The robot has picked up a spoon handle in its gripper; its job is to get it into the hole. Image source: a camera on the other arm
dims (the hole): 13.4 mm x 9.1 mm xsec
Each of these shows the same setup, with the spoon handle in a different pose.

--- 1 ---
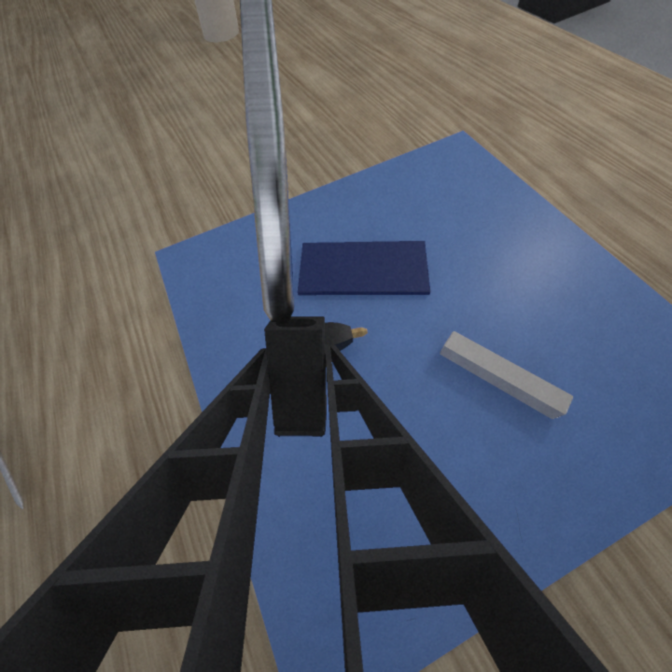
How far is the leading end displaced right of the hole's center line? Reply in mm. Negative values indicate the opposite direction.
-5.2
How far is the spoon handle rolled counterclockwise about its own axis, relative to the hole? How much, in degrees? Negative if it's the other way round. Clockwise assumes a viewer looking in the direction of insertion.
0
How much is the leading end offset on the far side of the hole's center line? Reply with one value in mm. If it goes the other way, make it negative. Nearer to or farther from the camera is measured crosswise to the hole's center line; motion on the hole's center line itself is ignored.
3.1
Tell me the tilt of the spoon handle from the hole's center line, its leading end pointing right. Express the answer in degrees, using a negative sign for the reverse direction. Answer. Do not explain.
0
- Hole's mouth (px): [295, 322]
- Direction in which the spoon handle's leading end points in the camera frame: [0.01, 0.93, 0.36]

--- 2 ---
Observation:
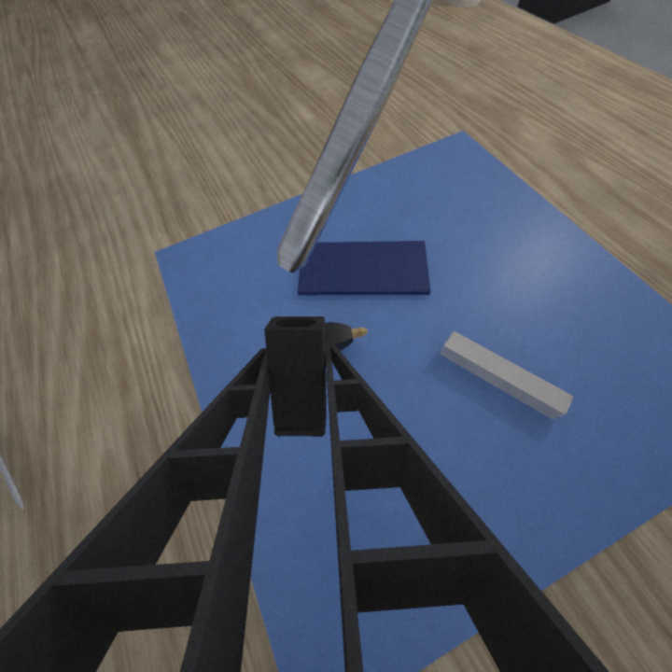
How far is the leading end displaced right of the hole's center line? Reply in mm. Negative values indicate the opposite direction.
-2.1
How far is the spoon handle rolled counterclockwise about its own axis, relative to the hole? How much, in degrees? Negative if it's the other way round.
-17
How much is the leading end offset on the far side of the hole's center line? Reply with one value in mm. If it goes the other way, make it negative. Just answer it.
5.8
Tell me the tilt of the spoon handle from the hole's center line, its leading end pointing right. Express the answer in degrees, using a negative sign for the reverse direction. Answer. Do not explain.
-28
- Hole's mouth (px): [295, 322]
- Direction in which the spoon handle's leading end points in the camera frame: [-0.47, 0.81, 0.35]

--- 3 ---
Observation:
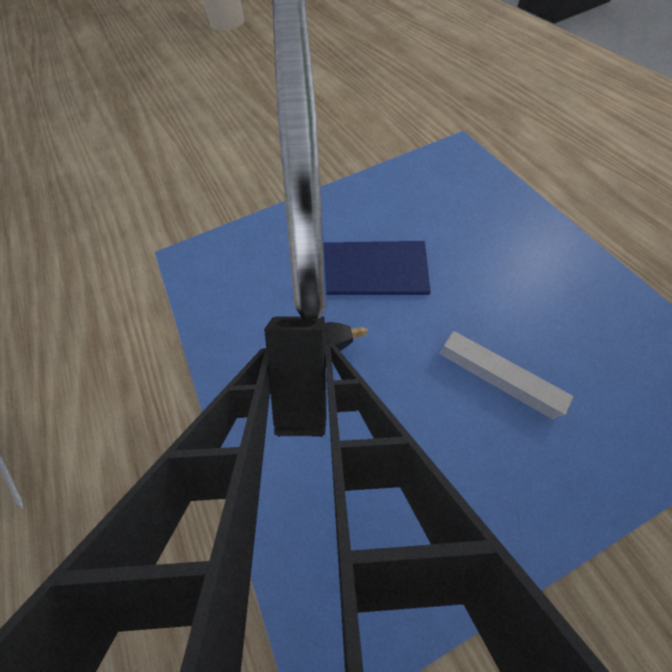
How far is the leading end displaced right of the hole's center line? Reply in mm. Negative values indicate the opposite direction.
5.2
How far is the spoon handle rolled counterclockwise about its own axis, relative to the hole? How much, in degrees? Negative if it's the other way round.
2
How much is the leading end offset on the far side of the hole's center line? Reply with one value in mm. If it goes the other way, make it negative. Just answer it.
-0.8
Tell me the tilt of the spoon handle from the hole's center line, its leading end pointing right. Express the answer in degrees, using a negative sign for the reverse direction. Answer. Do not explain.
2
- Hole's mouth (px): [295, 322]
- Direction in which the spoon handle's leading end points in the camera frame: [0.05, 0.94, 0.33]

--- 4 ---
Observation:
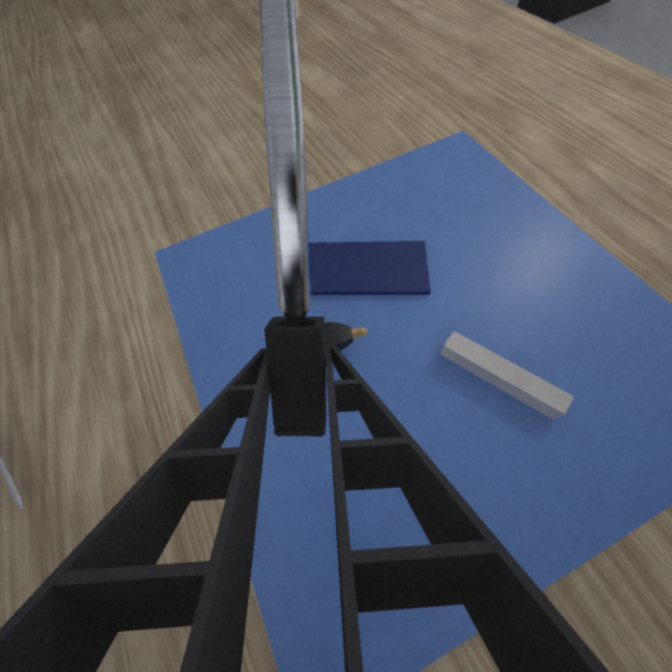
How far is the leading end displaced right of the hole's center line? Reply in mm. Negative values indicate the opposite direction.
-0.1
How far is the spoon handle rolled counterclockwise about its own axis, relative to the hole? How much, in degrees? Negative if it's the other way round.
0
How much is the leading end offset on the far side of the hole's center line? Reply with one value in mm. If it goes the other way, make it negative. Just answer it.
-0.3
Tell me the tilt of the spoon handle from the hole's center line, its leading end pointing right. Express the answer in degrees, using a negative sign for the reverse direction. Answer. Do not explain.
0
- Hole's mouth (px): [295, 322]
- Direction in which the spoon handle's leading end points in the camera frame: [0.01, 0.93, 0.36]

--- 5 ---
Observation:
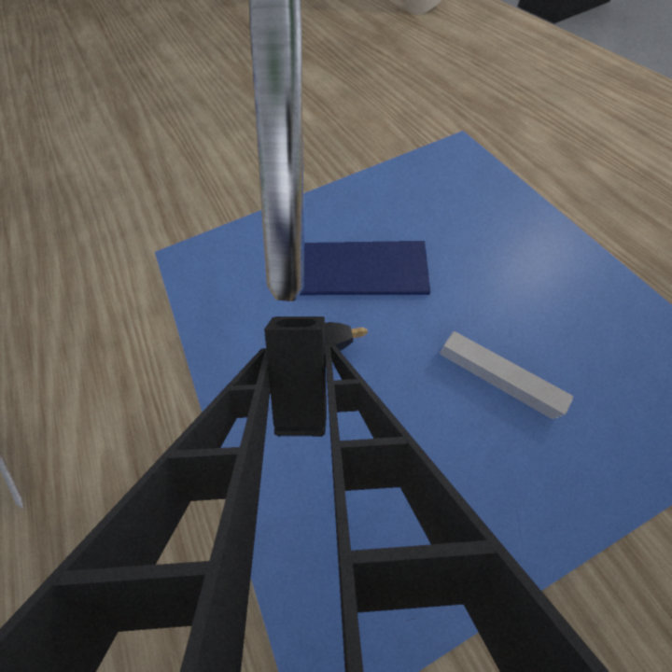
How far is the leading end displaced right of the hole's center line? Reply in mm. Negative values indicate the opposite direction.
-2.5
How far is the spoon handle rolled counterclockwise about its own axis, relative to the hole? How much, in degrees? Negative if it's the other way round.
-9
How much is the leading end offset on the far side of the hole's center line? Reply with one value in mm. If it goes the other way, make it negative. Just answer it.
-12.9
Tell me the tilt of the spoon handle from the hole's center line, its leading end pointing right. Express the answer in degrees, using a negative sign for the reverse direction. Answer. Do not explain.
-2
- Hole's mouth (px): [295, 322]
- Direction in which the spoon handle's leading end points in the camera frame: [-0.03, 0.89, 0.46]

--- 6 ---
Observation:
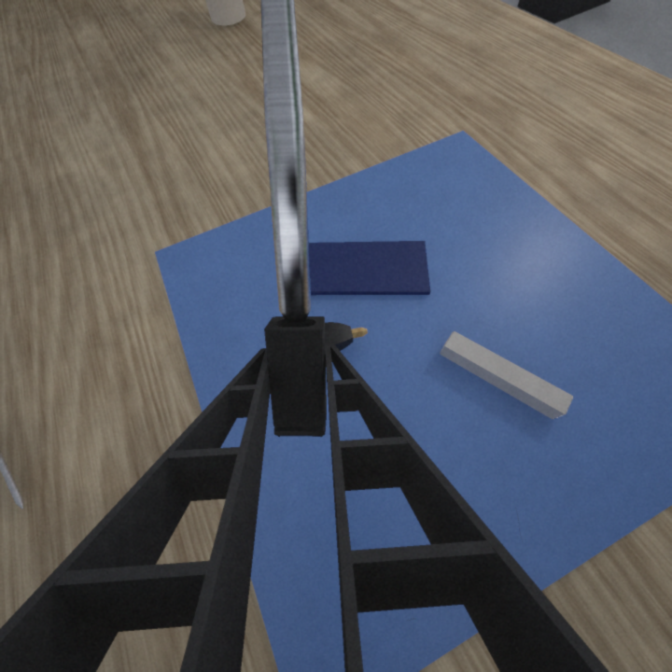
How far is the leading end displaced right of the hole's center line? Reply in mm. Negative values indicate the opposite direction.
0.0
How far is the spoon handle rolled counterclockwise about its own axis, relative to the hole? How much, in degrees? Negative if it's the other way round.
0
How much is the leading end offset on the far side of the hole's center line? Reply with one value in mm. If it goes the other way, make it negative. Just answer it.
0.0
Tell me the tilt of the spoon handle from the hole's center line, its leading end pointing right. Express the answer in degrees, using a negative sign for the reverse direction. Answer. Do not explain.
0
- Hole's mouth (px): [295, 322]
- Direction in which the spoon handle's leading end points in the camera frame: [0.01, 0.93, 0.36]

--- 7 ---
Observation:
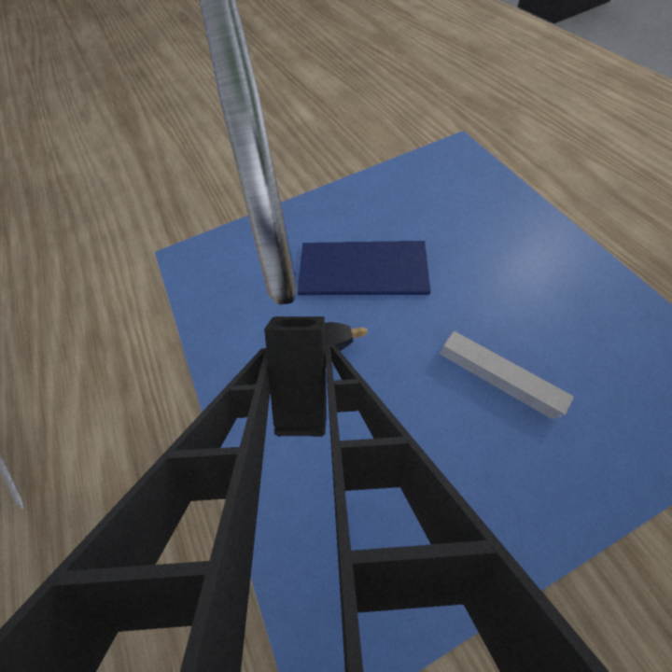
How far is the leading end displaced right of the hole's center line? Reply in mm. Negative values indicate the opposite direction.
-3.0
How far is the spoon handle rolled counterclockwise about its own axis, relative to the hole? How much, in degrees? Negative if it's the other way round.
-10
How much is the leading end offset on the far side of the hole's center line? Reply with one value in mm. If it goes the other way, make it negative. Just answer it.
4.5
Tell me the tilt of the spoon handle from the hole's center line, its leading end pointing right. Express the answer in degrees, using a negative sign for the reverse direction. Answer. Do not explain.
8
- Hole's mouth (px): [295, 322]
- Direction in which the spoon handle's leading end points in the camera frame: [0.14, 0.88, 0.45]

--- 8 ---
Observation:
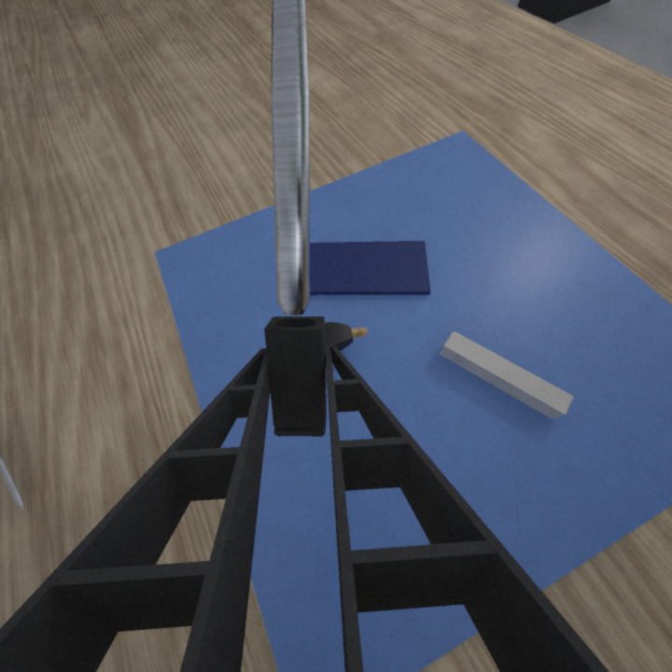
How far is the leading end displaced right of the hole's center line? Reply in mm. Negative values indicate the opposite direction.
-0.6
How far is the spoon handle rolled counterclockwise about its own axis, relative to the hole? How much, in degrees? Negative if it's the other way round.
-15
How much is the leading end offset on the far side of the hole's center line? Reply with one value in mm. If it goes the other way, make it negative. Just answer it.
-3.1
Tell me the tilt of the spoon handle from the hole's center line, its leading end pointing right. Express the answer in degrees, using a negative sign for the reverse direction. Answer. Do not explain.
-2
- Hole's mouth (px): [295, 322]
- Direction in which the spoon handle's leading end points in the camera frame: [-0.02, 0.95, 0.31]
